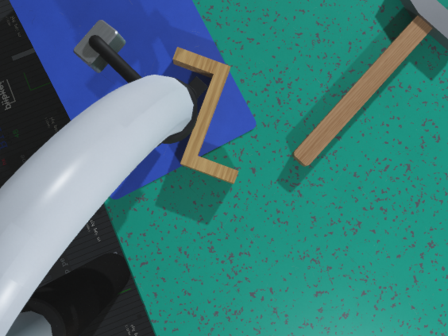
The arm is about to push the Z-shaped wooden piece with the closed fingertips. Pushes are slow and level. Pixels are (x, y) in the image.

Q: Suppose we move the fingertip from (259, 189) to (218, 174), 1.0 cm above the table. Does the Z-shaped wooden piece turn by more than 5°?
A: Yes
